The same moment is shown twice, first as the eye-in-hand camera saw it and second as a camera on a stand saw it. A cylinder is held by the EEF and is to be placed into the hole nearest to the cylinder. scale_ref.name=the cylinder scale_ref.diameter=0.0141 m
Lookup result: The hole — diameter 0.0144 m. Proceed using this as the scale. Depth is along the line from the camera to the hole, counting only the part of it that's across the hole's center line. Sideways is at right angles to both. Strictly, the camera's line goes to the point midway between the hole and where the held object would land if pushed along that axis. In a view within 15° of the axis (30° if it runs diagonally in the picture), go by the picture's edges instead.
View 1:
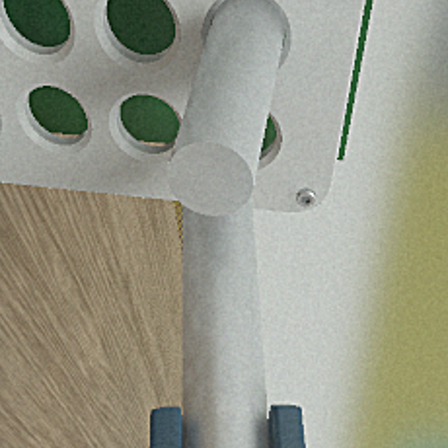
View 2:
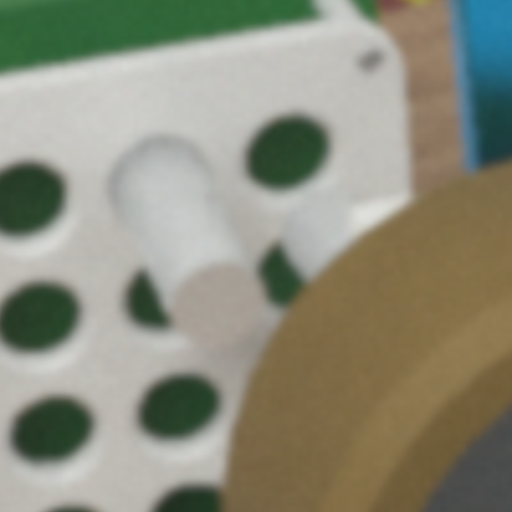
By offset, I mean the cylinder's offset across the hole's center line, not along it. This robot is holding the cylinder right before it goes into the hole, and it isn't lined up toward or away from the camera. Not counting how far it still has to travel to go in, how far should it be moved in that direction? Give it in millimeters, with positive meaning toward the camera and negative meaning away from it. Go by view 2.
+1.8 mm
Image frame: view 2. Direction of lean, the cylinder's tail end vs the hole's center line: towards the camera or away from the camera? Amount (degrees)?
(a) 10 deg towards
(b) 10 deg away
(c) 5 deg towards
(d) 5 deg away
a
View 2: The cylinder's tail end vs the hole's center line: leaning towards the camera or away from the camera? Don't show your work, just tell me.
Towards
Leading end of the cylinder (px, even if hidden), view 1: [217, 205]
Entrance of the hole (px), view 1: [242, 138]
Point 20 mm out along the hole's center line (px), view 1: [227, 200]
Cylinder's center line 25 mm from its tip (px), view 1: [220, 298]
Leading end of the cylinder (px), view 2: [327, 232]
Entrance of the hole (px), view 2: [291, 161]
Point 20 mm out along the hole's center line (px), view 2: [323, 216]
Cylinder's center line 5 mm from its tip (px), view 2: [335, 240]
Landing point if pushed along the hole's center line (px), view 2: [292, 171]
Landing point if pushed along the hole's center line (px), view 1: [233, 137]
